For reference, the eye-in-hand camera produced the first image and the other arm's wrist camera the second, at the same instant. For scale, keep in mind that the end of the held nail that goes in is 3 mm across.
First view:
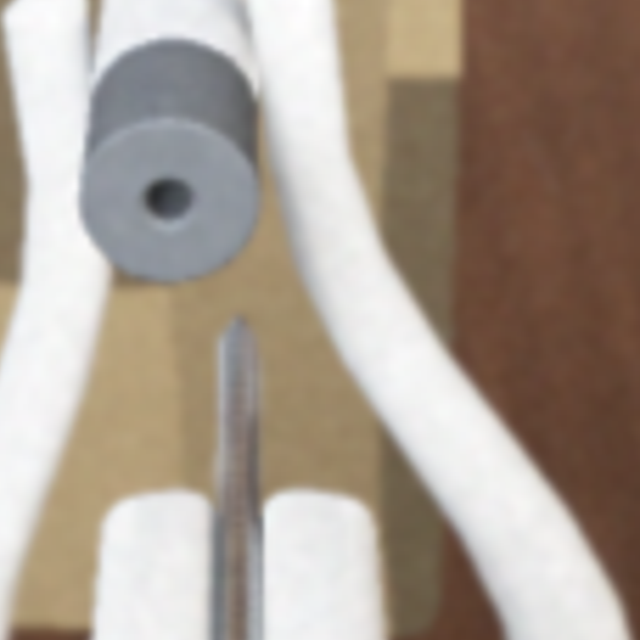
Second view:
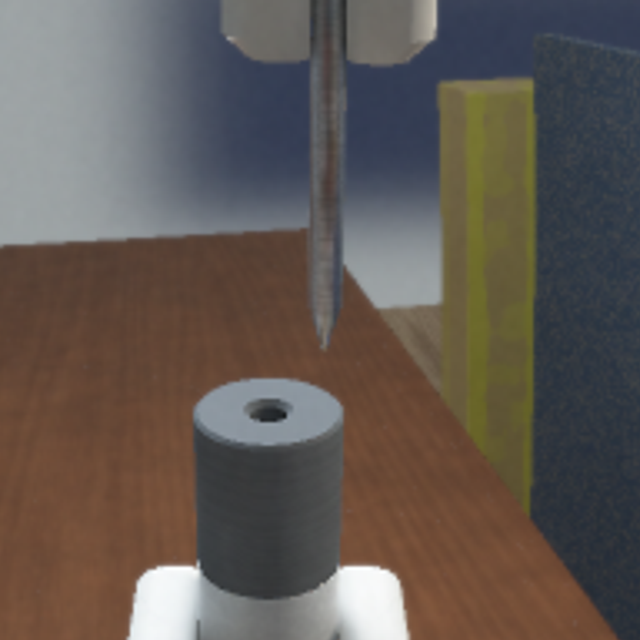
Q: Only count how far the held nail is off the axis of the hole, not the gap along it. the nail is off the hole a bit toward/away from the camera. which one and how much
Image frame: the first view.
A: away, 4.8 mm
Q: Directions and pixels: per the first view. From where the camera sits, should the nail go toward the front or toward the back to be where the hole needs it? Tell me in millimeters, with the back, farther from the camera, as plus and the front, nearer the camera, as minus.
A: -4.8 mm
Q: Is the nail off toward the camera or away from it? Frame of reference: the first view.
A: away
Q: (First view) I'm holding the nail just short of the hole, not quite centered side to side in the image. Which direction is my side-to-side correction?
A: Leftward.
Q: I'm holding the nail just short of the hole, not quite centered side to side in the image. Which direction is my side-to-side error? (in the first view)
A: Rightward.
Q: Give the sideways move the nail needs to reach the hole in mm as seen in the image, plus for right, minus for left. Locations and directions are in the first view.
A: -5.6 mm
